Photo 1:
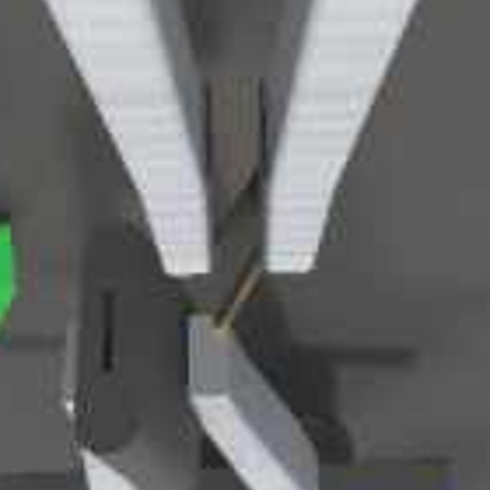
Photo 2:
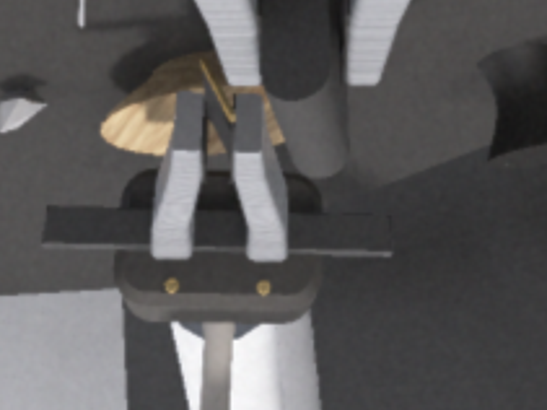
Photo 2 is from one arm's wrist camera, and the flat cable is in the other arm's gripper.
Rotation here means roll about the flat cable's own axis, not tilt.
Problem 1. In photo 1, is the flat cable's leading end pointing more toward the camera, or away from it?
Away
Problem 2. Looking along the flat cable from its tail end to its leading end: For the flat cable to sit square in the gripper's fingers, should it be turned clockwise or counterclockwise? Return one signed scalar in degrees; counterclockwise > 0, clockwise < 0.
28
